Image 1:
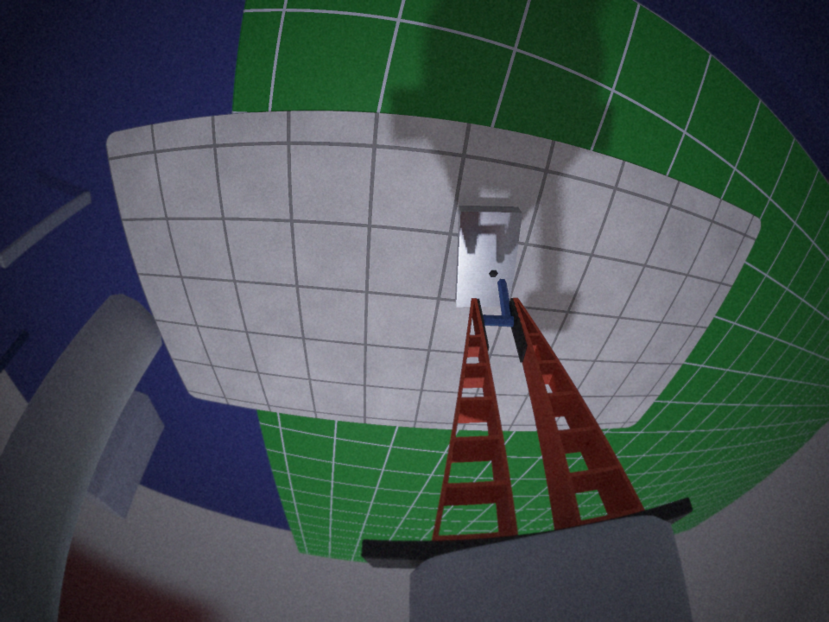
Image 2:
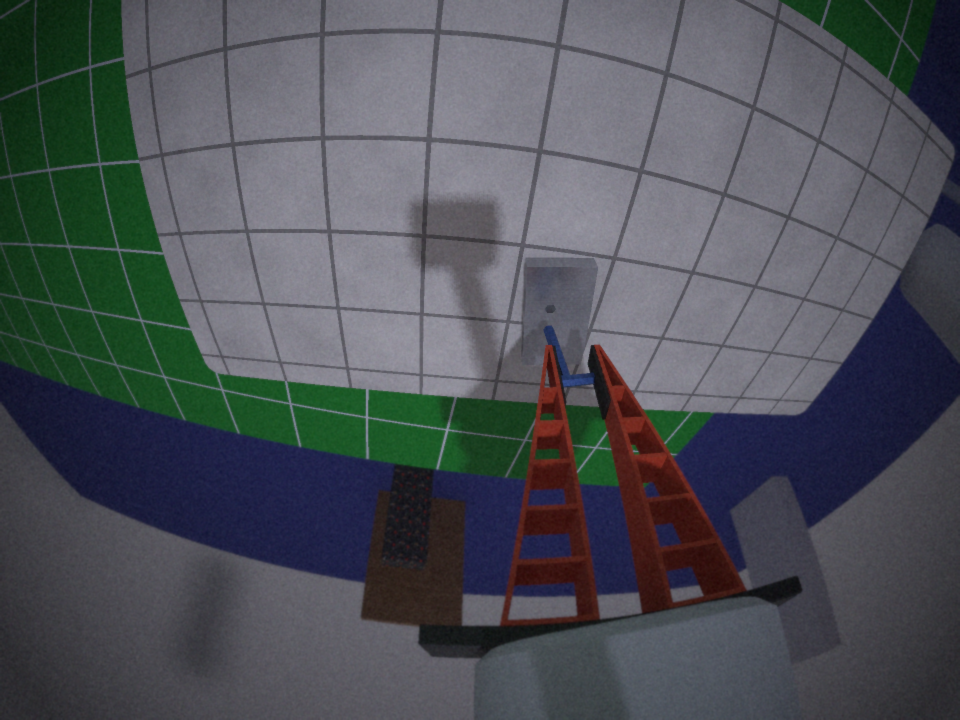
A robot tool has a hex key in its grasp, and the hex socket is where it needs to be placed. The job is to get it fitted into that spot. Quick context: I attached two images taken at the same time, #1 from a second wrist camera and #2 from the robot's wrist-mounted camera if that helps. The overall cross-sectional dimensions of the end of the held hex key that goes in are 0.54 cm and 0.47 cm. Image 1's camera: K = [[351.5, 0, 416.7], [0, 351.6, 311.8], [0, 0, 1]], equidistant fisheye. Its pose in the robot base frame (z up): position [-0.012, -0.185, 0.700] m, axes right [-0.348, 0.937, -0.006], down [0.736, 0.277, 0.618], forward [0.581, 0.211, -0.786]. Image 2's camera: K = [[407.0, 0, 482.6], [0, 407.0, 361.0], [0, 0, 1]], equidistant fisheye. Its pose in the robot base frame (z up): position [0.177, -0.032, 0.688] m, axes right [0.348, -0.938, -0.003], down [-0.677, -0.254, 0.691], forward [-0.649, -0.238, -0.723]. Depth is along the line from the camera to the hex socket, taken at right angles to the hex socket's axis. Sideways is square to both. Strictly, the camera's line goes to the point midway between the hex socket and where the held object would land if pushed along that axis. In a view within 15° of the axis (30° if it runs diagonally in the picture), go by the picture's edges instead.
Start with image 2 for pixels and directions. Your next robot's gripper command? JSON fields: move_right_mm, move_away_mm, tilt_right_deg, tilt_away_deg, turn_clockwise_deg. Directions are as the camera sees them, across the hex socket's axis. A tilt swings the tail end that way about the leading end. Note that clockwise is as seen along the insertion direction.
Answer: {"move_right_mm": 2.9, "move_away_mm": -1.8, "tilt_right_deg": -6, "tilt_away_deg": -2, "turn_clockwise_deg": 0}
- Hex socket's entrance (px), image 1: [493, 273]
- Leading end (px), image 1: [501, 282]
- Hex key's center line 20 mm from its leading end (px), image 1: [505, 302]
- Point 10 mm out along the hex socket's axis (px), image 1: [496, 282]
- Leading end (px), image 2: [548, 328]
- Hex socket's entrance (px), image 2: [550, 309]
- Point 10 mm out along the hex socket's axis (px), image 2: [552, 321]
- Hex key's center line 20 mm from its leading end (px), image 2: [558, 357]
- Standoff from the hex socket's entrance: 13.0 mm
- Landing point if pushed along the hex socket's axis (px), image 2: [545, 312]
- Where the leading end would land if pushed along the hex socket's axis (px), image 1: [497, 270]
